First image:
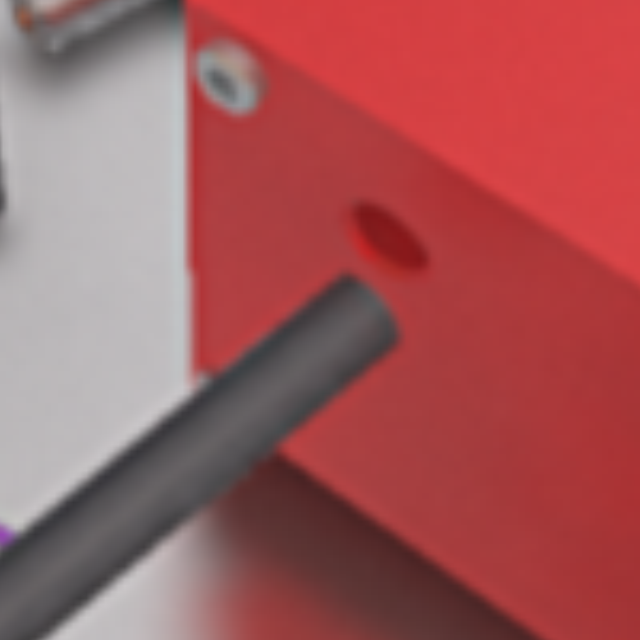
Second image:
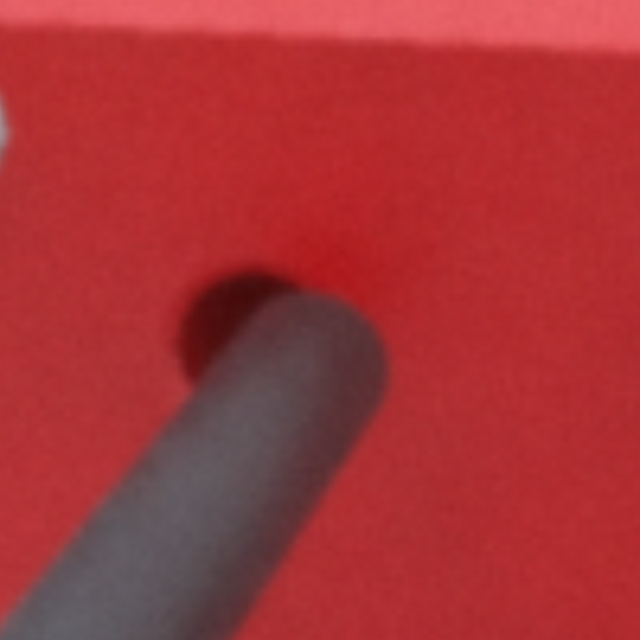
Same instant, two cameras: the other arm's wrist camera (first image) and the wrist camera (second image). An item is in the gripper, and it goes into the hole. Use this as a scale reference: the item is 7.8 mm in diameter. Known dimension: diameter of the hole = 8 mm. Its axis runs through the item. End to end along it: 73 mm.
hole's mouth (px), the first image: [385, 242]
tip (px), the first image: [367, 311]
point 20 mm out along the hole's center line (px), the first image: [238, 404]
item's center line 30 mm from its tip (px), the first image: [93, 535]
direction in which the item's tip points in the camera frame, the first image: [0.74, -0.56, 0.38]
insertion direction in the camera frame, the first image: [0.63, -0.64, 0.43]
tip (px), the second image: [311, 369]
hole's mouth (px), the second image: [252, 352]
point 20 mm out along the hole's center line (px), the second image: [218, 483]
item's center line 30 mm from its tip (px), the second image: [160, 578]
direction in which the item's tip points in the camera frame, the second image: [0.31, -0.40, 0.86]
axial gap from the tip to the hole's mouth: 7.2 mm
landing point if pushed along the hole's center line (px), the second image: [320, 326]
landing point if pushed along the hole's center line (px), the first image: [418, 254]
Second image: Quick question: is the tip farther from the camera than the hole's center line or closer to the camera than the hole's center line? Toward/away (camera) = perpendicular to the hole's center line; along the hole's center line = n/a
closer
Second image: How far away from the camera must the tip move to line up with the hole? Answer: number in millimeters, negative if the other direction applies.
+2.1
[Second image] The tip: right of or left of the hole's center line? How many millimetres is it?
right, 3.1 mm
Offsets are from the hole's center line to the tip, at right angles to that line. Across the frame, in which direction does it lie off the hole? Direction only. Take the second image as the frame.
right
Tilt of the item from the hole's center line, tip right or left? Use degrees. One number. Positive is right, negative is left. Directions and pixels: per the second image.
+8
